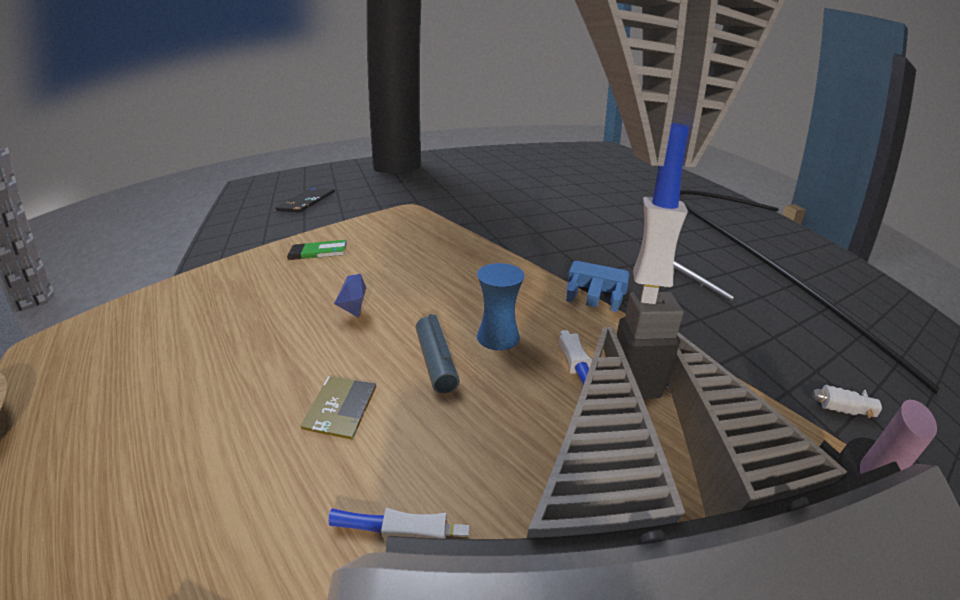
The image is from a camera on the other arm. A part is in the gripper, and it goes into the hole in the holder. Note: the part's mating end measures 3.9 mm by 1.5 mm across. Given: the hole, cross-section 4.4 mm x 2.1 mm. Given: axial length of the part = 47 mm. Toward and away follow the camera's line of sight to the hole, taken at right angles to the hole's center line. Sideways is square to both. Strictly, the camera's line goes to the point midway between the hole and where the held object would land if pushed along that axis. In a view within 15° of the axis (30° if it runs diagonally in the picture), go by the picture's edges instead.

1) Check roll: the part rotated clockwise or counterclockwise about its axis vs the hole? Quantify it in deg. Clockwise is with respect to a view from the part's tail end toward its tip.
Hard to tell from this view: somewhere between 34 degrees clockwise and 1 degree clockwise. A closer look or another angle would help.
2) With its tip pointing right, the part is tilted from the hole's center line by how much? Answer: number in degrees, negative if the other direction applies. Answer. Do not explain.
+1
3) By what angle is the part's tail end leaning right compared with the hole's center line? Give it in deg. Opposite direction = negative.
-1
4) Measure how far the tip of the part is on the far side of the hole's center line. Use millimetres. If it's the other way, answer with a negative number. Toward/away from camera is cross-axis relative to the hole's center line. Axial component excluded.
-2.2
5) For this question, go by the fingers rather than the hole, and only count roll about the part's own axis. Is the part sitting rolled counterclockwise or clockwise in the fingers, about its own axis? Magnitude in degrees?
Can't tell exactly from this view: somewhere between 34 degrees clockwise and 1 degree clockwise. A closer look or another angle would help.
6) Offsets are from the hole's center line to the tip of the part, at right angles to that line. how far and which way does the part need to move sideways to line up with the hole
2.3 mm right
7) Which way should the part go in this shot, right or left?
It should go right.
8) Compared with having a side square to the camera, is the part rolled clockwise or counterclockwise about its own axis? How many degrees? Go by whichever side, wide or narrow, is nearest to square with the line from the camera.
Hard to tell from this view: somewhere between 1 degree counterclockwise and 34 degrees counterclockwise. I'd look again from closer, or from another side.
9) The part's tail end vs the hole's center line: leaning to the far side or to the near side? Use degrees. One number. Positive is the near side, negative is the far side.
+1
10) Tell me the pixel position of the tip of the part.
(648,301)
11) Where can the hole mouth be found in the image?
(656,301)
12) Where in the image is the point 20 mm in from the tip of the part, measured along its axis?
(660,232)
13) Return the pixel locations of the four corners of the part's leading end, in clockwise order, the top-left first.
(640,299), (654,300), (655,304), (641,302)
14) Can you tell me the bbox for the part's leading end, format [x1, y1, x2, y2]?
[640, 299, 655, 304]
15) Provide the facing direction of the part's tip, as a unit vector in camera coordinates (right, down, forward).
[0.03, 0.84, 0.54]
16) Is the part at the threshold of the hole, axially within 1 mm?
Yes
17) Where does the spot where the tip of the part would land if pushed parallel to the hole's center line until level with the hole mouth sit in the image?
(647,303)
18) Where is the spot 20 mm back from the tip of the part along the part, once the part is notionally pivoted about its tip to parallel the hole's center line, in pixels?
(662,232)
